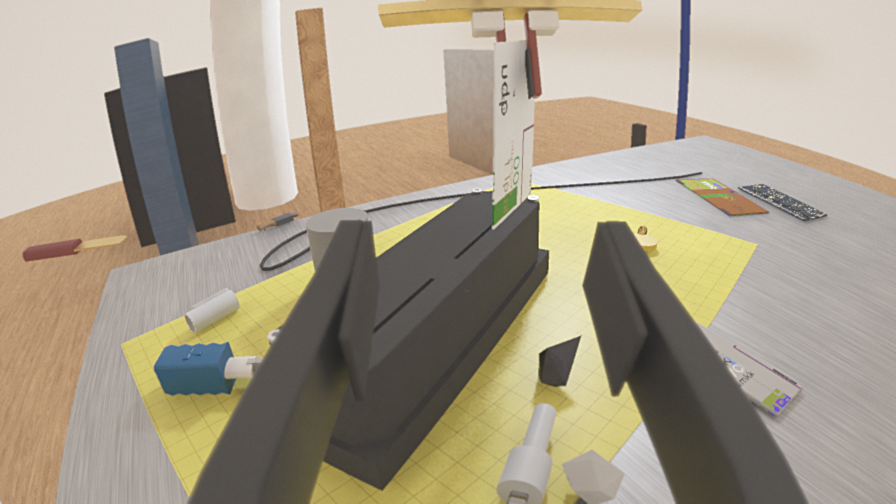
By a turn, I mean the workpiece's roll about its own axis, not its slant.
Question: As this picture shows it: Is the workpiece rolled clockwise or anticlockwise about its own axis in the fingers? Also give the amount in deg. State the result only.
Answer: 30.1 deg clockwise
